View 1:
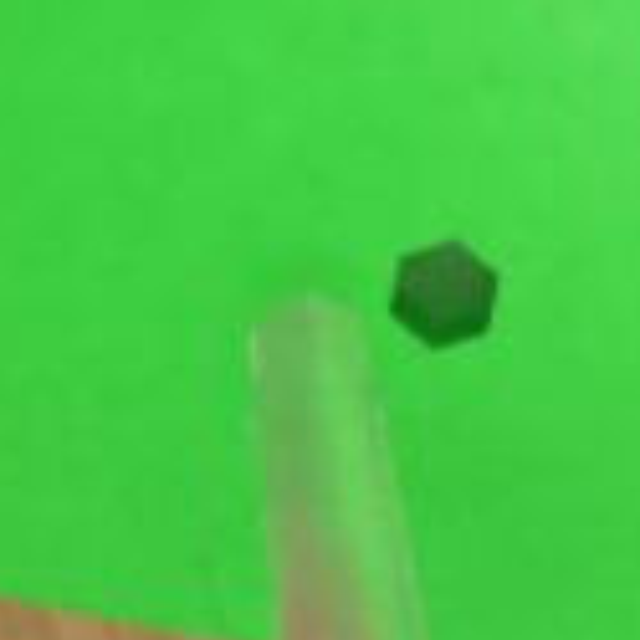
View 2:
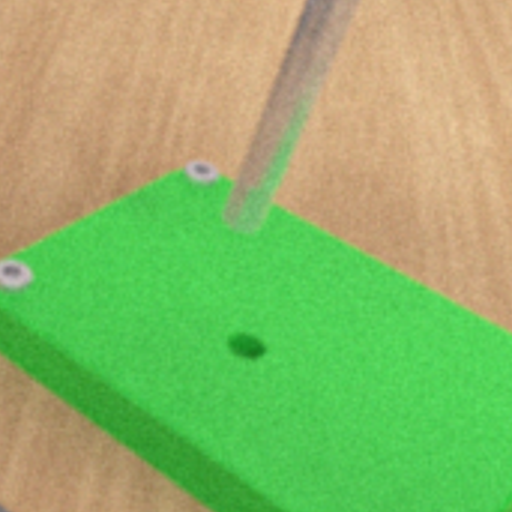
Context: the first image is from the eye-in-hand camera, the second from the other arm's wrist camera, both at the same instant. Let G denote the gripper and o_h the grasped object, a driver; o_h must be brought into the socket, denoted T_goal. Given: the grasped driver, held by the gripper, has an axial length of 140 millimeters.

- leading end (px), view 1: [306, 343]
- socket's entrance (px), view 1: [444, 294]
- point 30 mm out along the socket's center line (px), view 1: [414, 418]
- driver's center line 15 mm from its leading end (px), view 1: [323, 456]
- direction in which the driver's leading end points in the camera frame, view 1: [-0.14, -0.28, 0.95]
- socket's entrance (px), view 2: [246, 345]
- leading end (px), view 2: [241, 221]
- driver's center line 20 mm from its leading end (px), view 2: [281, 124]
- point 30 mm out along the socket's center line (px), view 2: [292, 186]
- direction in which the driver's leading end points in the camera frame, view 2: [-0.14, 0.71, 0.69]
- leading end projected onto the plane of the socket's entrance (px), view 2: [214, 323]
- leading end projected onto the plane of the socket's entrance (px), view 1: [337, 267]
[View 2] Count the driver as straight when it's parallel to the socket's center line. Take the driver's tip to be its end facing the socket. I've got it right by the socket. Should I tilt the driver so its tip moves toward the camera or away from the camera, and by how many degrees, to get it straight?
Tip toward the camera, 10.8°
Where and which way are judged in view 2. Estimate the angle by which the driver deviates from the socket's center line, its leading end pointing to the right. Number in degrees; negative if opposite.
-5.6
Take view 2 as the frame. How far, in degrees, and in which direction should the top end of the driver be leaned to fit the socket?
5.6° to the left
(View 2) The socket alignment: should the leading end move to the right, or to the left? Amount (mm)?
right, 6 mm
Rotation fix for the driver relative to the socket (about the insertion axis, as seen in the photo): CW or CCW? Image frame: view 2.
CW
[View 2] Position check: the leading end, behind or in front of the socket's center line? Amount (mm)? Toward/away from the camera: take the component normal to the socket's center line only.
behind, 3 mm
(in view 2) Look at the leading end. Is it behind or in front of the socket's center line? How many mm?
behind, 3 mm
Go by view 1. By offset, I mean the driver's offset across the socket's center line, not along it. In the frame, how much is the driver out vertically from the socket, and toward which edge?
2 mm, toward the top edge
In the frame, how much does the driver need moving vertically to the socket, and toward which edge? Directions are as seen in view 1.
2 mm, toward the bottom edge
